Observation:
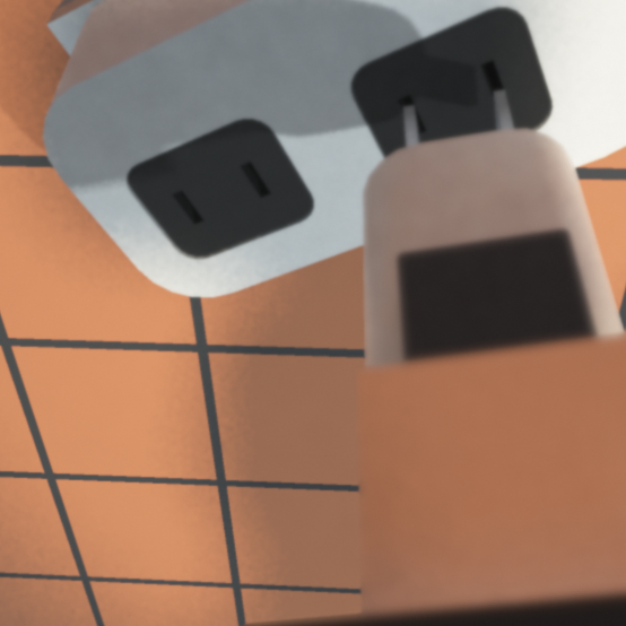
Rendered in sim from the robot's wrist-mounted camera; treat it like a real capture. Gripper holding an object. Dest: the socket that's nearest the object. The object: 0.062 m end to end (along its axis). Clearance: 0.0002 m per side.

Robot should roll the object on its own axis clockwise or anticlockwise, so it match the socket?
anticlockwise
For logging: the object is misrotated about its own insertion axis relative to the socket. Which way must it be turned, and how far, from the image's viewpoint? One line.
counterclockwise 14.4 degrees
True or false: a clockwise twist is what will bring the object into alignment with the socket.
False
